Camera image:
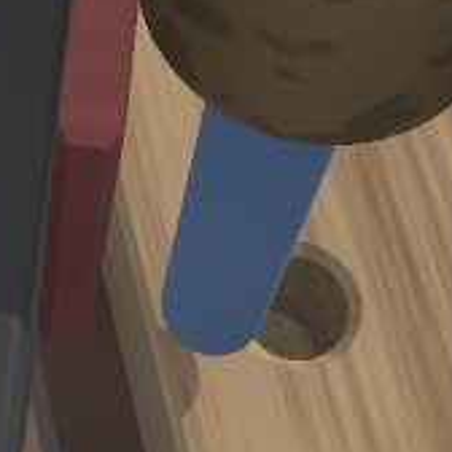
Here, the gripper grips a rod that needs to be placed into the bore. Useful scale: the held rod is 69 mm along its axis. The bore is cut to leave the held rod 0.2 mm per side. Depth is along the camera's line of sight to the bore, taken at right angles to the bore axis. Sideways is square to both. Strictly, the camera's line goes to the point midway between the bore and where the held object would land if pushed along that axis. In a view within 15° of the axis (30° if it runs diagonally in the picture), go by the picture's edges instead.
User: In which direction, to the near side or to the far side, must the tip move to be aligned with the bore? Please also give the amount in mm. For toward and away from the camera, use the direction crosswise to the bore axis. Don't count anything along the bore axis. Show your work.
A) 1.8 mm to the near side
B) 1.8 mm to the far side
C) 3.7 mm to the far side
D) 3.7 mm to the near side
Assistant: Tip at (212, 304), bore at (296, 303)
Gap along the axis ≈ 3.0 mm
Pushed straight in, it lands at (207, 317)
Its miss has a component of 51.4 px to the near side
Scale that way ≈ 13.96 px/mm
Offset = 51.4 / 13.96 = 3.7 mm
=> C
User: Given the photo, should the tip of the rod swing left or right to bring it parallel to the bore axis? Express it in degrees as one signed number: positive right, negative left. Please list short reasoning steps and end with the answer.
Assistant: Tip at (212, 304)
30 mm back along its center line: (270, 124)
If it were straight, that would be at (280, 124)
The difference has a component of 9.3 px left
At about 19.94 px/mm, that's 9.3 / 19.94 = 0.5 mm
Its back end leans asin(0.5 / 30) = 1° that way, so its tip points right
=> -1
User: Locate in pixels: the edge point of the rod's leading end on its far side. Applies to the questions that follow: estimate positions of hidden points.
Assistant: (233, 259)
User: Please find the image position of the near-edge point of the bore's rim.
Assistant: (275, 351)
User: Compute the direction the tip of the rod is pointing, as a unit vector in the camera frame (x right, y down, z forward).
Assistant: [0.00, 0.50, 0.86]
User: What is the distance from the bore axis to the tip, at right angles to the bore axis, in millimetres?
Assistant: 6.2 mm
